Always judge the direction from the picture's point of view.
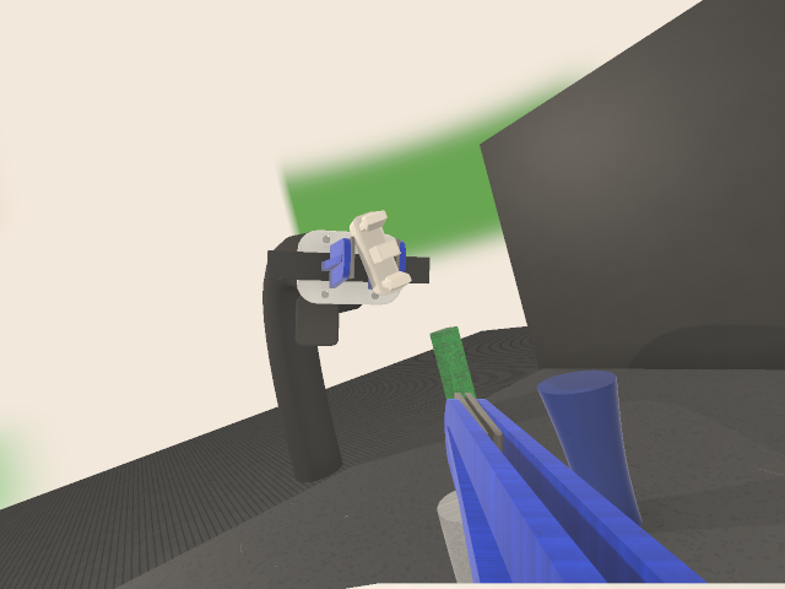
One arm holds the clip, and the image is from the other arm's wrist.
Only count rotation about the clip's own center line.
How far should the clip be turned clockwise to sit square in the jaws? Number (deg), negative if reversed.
23
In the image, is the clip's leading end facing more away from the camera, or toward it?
Toward
